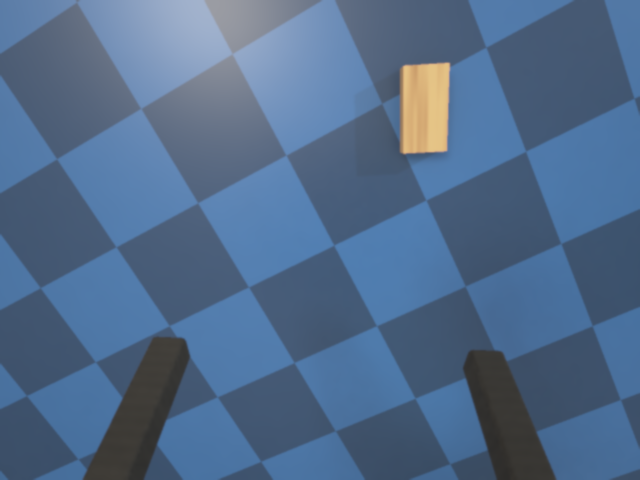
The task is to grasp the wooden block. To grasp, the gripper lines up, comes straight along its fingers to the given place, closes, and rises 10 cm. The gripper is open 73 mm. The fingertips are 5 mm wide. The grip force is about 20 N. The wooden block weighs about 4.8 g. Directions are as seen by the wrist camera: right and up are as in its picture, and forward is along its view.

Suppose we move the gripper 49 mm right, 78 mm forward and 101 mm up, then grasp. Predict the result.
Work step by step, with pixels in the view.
Open fingertips: (349, 83) and (508, 87)
Their height above the table: 4 mm
Way in: clear.
The fingers overlap it by 8 mm from their tips.
Width at the pads: 19 mm
Once gripped, the pads press on it head-on.
Weight: about 4.8 g
Center of mass: (423, 110)
The pads can hold that.
Answer: It's held firmly, and lifts cleanly.

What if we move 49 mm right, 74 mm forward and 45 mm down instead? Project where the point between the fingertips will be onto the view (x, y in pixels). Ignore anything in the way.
(432, 404)

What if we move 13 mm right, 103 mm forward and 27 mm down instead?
(347, 347)

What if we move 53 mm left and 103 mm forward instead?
(222, 296)

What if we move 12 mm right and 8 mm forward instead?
(368, 345)

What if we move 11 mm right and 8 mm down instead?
(369, 382)
